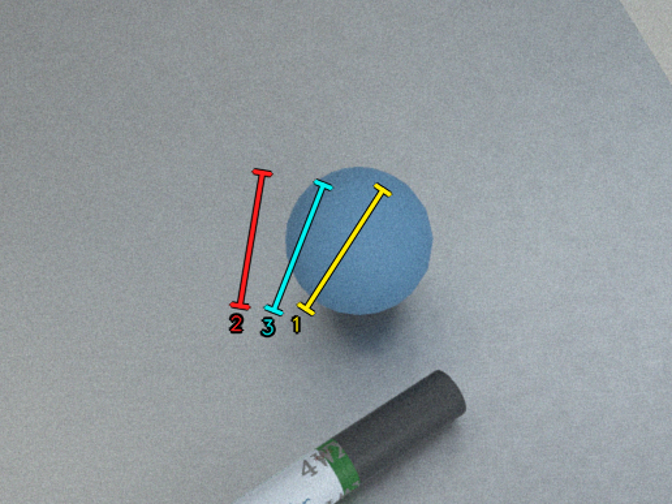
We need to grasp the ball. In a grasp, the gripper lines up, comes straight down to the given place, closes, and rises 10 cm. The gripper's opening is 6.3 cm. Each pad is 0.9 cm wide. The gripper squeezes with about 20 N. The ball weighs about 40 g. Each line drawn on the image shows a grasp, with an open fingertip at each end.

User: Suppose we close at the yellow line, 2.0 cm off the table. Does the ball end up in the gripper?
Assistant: Yes
